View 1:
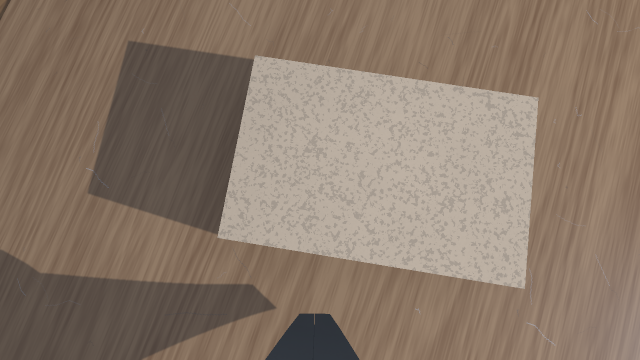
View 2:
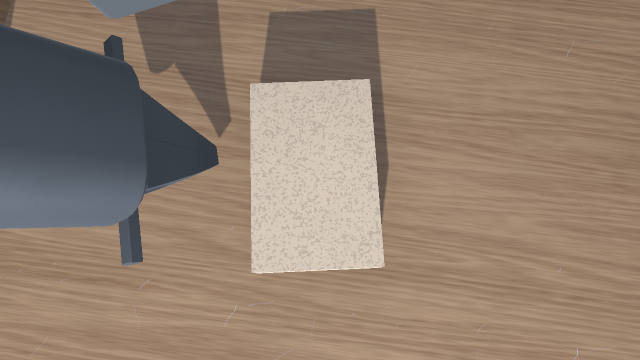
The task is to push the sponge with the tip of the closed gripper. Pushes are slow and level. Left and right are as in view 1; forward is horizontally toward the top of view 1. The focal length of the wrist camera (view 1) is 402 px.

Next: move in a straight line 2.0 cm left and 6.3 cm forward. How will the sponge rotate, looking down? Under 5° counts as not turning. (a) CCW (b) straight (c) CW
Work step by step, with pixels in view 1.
The push goes from [314, 319] to [264, 156].
In view 1, it goes mostly up.
The center of mass is at [377, 173].
The push's line passes left of the center of mass.
Pushing up, left of the center of mass, turns it clockwise.
Answer: c
